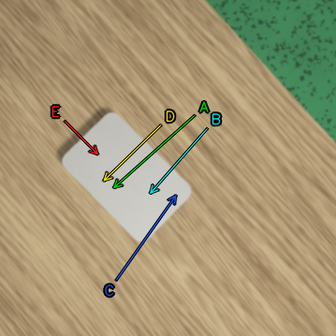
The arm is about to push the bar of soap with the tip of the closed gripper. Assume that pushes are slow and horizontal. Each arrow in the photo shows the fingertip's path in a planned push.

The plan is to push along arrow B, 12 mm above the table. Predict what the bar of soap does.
It slides, and turns clockwise by about 25° (seen from above).
